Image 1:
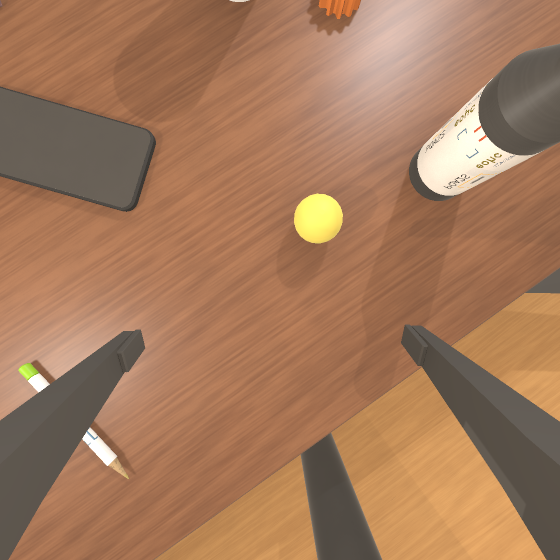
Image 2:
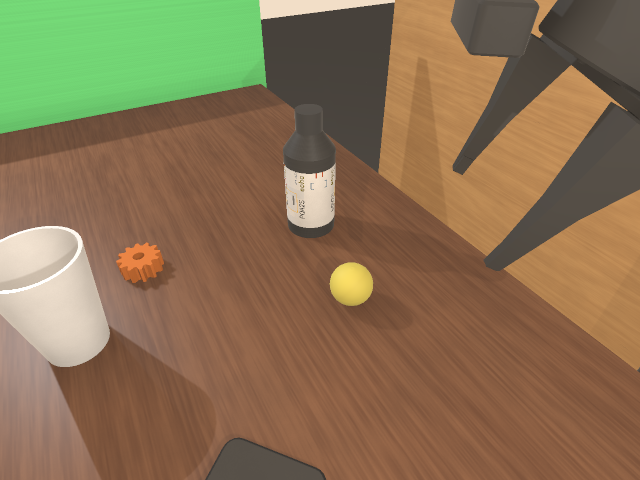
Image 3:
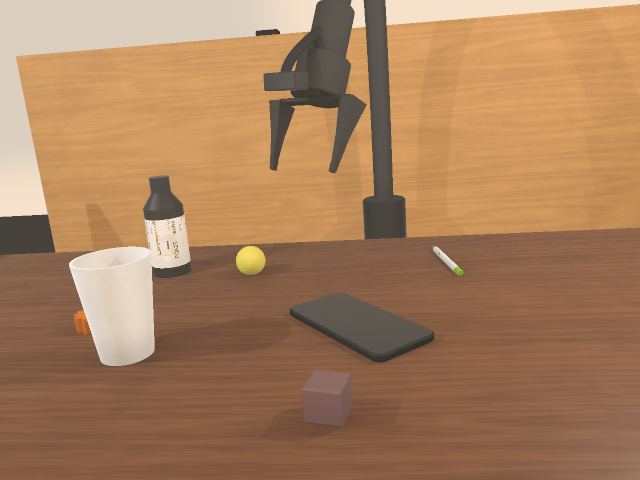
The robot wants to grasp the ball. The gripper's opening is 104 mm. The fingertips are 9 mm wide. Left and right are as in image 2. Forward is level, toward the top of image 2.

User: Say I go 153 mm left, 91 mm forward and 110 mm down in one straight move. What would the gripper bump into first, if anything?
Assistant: The bottle
